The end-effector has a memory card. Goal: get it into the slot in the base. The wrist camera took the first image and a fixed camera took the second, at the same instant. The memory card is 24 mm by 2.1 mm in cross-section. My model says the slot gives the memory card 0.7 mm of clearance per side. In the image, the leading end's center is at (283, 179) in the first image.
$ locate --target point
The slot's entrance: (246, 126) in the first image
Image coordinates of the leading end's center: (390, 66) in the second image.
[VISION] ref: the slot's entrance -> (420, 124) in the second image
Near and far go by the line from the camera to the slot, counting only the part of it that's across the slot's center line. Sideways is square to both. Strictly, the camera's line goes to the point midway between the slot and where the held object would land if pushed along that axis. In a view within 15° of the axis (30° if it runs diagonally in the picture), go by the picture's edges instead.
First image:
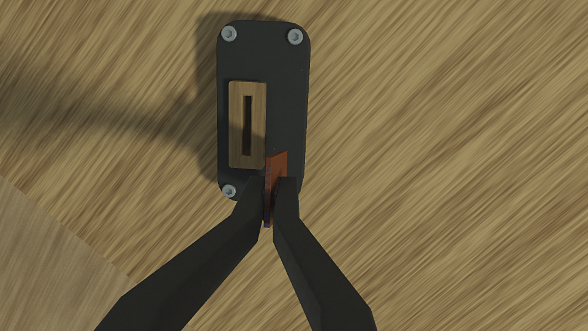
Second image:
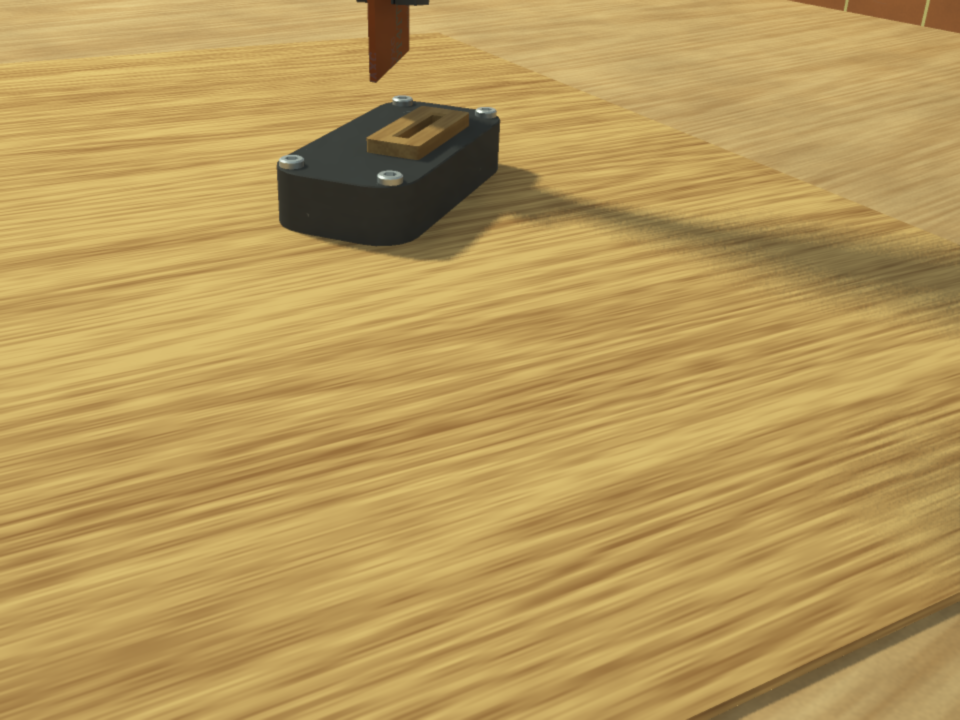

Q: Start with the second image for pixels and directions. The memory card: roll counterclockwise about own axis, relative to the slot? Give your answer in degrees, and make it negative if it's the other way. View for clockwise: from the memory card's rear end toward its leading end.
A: 2
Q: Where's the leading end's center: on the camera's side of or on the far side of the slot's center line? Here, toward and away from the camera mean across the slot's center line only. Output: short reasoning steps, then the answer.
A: The second image: leading end at (390, 66), slot at (420, 124)
The first image: leading end at (283, 179), slot at (246, 126)
Let g be the gap along the axis, d the offset away from the second image's camera, and s the offset to the right in the second image
s ≈ -8.4 mm
In the second image it looks 16.0 mm out along the axis: 0.96 g + 0.27 d = 16.0
In the first image it looks 25.5 mm across the axis (right is positive): 0.9 d - 0.44 s = 25.5
Solving: g = 9.9 mm, d = 24.2 mm
Final answer: far side
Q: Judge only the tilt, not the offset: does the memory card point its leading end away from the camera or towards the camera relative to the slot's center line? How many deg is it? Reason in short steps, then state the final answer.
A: If it were straight, the memory card would be seen about 77° from end-on
It's seen about 66° from end-on
Its rear end leans 77 - 66 = 11° towards the camera, so its leading end points away from the camera
Final answer: away, 11°
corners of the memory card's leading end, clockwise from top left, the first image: (282, 150), (287, 150), (285, 209), (280, 208)
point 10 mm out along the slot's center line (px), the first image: (241, 131)
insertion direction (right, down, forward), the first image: [0.09, -0.29, 0.95]
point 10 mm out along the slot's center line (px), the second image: (420, 87)
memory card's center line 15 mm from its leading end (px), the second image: (389, 14)
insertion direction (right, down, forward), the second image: [-0.04, 0.88, 0.47]
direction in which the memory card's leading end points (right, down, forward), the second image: [-0.04, 0.77, 0.63]
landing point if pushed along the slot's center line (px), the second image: (390, 100)
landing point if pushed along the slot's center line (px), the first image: (286, 172)
